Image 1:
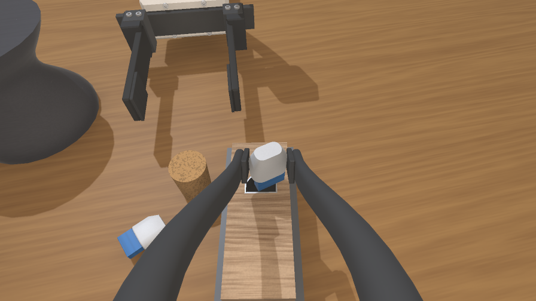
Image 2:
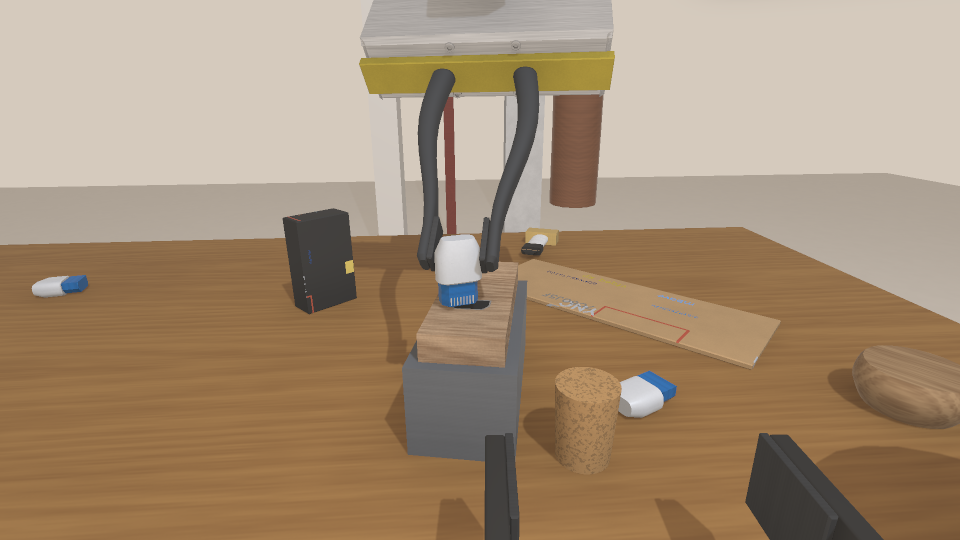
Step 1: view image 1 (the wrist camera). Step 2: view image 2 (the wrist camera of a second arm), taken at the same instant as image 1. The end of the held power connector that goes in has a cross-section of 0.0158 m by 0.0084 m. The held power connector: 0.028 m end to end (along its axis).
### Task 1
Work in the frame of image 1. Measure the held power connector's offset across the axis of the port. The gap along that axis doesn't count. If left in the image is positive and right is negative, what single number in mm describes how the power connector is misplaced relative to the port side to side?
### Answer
-4.0 mm
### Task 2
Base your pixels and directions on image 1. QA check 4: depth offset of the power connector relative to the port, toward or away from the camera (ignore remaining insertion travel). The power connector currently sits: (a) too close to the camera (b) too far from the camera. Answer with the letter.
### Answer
b
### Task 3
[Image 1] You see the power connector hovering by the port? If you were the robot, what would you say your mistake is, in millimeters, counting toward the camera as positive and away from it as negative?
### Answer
-1.9 mm
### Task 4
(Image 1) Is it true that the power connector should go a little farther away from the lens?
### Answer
No
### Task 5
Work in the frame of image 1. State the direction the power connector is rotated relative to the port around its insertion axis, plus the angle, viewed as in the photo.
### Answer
counterclockwise, 26°
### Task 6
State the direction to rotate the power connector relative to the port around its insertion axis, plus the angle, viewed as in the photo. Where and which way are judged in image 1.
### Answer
clockwise, 26°
